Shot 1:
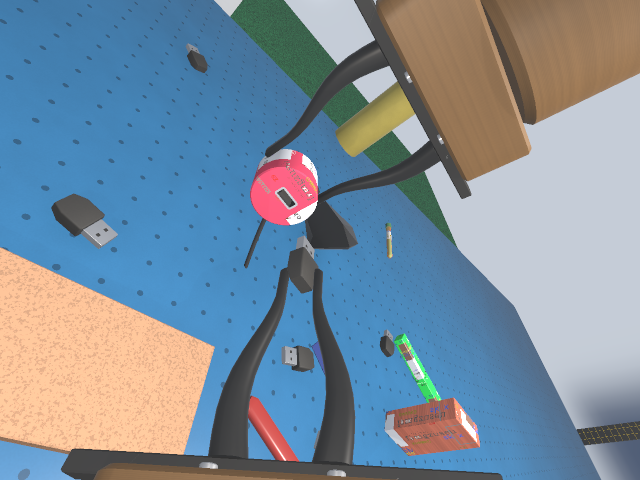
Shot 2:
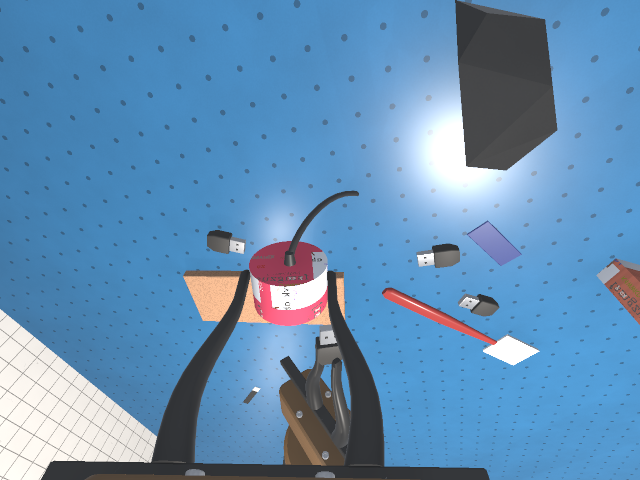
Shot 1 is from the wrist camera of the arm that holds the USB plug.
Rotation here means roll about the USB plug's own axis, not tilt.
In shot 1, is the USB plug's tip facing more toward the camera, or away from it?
Away
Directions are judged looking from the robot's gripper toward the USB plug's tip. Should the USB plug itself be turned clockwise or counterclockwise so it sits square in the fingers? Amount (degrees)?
Clockwise, 26 degrees
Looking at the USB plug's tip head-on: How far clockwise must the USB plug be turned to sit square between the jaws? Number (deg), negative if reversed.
-26
